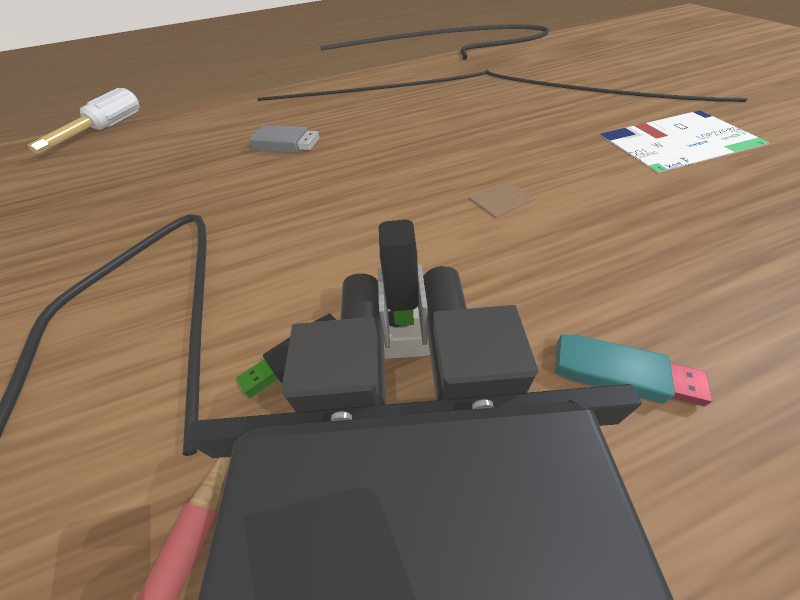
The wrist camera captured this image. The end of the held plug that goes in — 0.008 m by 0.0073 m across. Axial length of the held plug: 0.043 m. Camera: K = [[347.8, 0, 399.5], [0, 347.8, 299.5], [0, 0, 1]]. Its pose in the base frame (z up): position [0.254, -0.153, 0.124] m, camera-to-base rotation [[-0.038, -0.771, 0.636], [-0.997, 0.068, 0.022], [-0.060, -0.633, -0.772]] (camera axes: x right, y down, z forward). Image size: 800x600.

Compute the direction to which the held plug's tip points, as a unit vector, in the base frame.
[0.00, 0.00, -1.00]
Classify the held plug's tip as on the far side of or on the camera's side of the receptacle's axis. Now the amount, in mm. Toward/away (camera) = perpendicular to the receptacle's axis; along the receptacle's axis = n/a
1.0 mm to the camera's side
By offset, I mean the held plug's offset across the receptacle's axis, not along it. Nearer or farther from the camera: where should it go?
farther
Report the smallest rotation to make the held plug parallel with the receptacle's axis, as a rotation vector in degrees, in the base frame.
[0, 0, 0]
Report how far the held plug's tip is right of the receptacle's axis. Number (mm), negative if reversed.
3.0
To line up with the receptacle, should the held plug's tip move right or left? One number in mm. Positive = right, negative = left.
-3.0
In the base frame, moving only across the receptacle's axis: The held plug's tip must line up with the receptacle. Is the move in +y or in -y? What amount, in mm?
3.0 mm +y
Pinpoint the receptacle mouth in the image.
(396, 318)
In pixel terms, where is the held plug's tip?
(403, 317)
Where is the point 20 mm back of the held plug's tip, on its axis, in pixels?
(400, 283)
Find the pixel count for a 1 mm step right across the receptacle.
2.5
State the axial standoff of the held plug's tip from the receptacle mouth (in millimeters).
1.1
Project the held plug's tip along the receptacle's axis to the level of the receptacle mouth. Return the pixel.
(404, 319)
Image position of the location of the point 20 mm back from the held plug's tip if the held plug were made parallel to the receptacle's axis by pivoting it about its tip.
(400, 283)
